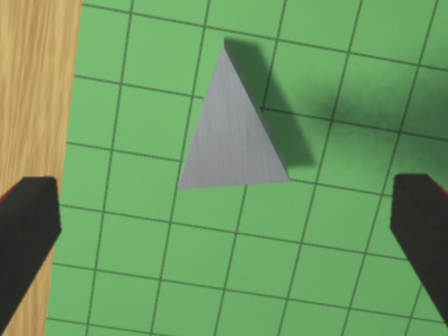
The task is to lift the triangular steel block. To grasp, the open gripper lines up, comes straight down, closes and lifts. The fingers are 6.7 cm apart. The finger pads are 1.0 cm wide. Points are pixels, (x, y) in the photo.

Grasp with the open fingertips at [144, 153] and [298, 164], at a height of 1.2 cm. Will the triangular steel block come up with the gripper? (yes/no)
yes
